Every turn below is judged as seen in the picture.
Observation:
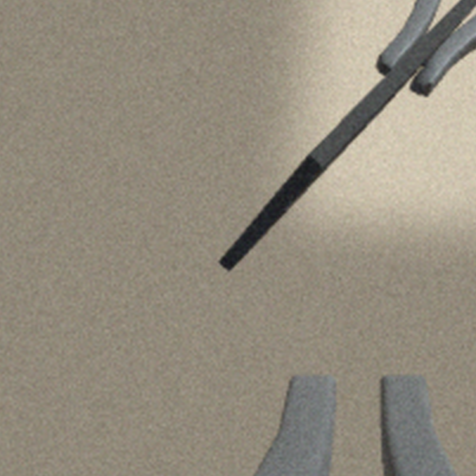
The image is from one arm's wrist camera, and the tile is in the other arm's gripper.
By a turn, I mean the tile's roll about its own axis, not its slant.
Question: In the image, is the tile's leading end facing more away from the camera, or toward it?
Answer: Toward
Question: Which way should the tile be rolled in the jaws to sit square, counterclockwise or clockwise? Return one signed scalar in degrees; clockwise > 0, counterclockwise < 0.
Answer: -18
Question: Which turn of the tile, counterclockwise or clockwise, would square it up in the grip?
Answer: Counterclockwise
